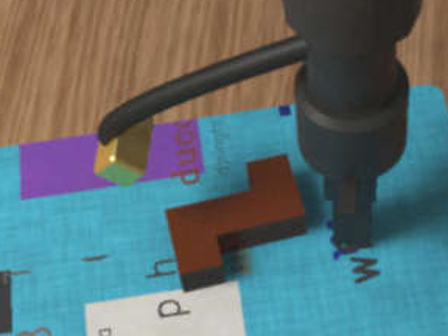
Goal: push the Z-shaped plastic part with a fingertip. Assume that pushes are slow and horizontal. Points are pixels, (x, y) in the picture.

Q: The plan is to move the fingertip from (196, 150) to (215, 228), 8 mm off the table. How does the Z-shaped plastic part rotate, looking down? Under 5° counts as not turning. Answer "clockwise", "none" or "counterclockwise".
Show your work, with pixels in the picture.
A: In the picture, it goes mostly down.
The center of mass is at (236, 222).
The push's line passes left of the center of mass.
Pushing down, left of the center of mass, turns it counterclockwise.
Answer: counterclockwise
